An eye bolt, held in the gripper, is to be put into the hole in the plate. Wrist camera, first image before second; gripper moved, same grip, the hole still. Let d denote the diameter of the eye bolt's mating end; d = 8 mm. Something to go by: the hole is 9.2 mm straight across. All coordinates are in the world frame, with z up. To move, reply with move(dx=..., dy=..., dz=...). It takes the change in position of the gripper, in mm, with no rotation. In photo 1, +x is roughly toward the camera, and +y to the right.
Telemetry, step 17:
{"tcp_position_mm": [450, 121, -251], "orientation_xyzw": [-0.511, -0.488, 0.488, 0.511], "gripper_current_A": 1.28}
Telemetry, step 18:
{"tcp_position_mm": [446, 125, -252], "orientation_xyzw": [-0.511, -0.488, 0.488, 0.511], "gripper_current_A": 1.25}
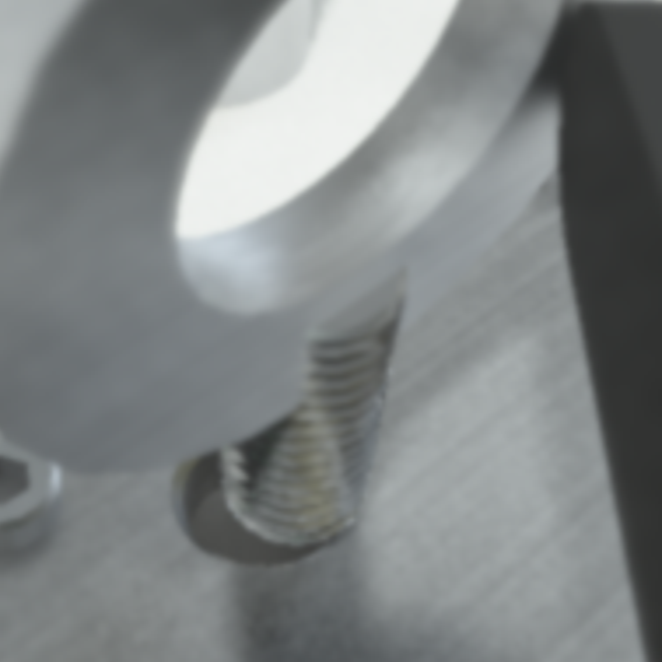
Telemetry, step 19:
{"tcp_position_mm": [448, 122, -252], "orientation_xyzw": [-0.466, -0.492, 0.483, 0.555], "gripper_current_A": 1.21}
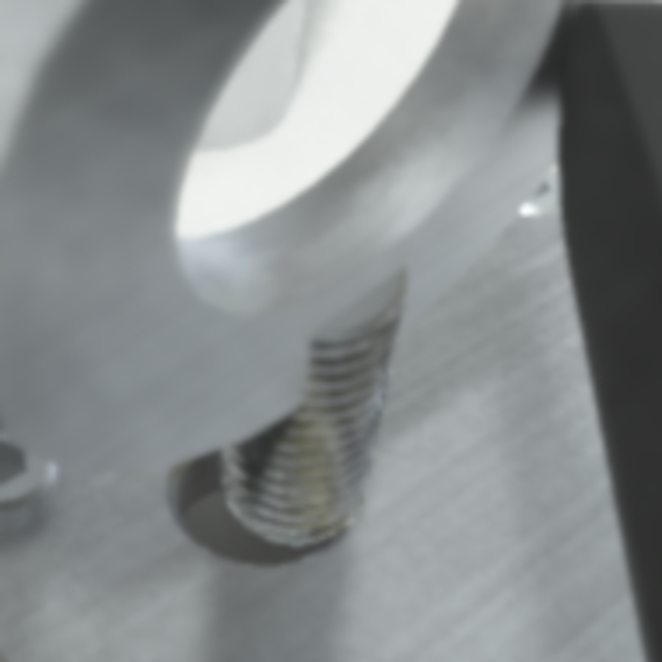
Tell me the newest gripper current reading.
1.21 A
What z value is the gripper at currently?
-252
